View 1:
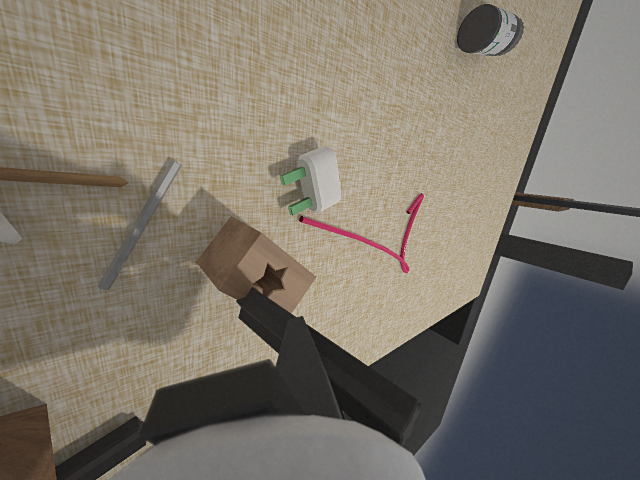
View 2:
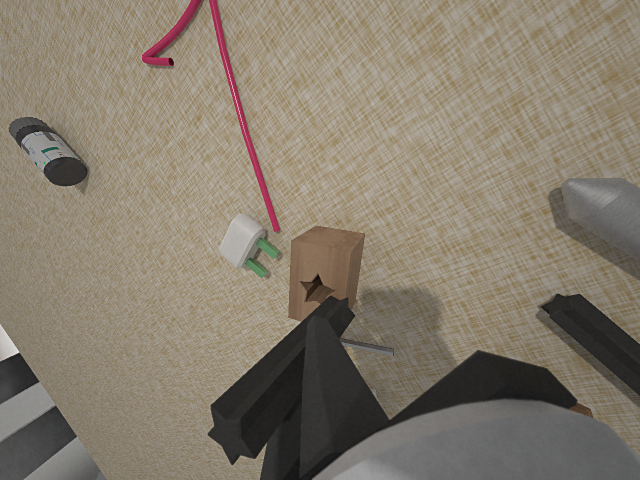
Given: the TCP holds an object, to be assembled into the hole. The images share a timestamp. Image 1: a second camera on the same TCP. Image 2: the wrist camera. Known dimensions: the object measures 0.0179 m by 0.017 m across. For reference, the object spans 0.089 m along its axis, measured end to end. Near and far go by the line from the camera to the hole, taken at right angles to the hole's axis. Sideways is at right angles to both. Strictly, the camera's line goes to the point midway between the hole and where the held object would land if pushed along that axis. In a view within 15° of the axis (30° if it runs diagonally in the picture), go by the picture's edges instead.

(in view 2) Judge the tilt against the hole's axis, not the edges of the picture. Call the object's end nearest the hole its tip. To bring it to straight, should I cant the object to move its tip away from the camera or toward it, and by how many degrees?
Tip toward the camera, 3°

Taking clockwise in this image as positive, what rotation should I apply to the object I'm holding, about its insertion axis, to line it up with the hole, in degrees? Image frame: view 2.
-24°

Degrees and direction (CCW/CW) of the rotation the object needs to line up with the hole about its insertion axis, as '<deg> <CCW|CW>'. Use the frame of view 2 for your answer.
24 CCW

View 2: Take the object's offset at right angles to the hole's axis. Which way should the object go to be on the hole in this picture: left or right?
left

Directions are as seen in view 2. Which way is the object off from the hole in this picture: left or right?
right

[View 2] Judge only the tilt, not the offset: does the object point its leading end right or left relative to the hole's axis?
right

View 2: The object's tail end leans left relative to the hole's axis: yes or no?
yes

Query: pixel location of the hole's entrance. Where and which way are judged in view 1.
[271, 281]

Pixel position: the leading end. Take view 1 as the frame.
[248, 302]

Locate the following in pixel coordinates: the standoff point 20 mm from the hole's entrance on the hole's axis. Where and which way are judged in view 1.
[291, 297]

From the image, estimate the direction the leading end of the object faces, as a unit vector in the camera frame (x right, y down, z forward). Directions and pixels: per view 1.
[-0.70, -0.27, 0.66]

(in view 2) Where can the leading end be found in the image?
[340, 308]

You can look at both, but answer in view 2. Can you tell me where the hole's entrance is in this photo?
[316, 291]

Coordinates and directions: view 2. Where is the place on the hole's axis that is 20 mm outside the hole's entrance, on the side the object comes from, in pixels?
[302, 308]

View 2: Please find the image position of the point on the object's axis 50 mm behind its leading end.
[298, 356]

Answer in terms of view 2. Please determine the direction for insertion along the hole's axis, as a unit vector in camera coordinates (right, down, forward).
[0.40, -0.29, 0.87]

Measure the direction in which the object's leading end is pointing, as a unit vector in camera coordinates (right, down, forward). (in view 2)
[0.47, -0.18, 0.86]

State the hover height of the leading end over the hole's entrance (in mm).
1.2 mm

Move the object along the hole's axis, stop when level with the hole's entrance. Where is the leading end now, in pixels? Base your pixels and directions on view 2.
[341, 307]

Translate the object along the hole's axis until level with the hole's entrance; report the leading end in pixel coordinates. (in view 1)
[247, 301]

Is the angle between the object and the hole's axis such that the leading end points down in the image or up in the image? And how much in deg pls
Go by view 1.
down, 6 degrees

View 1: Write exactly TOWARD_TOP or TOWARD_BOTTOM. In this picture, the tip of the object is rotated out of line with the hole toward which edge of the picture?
TOWARD_BOTTOM
